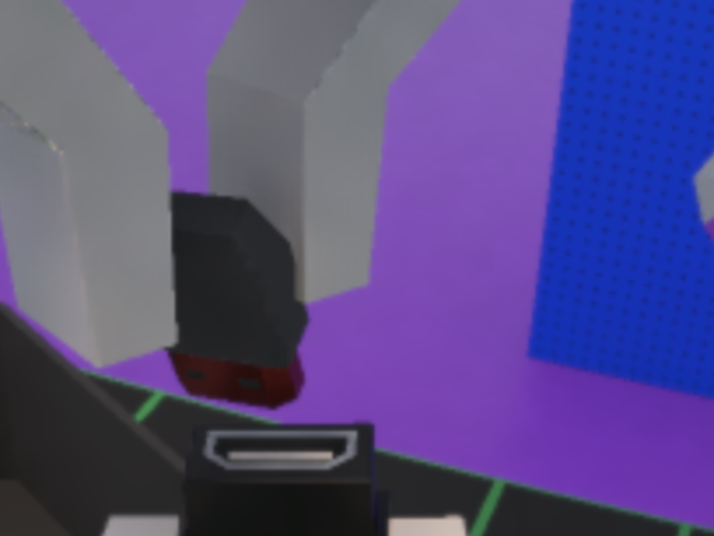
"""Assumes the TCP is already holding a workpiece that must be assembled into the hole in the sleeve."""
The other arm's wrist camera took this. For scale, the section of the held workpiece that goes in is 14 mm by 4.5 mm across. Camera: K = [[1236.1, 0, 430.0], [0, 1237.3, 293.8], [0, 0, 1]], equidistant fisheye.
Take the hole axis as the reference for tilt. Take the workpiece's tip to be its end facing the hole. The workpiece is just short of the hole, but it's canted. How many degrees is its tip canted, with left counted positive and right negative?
-8°

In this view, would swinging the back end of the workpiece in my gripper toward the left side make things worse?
Yes

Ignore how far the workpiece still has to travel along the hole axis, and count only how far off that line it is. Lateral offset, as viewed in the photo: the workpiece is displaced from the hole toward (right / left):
Left

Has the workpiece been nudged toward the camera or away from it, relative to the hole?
Away from it

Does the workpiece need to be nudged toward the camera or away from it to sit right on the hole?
Toward it

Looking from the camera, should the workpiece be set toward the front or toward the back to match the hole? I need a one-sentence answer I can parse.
It should be set toward the front.

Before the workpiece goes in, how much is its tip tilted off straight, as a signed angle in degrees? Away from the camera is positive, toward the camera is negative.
+17°

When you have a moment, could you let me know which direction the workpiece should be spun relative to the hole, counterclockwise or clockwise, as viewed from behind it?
Counterclockwise
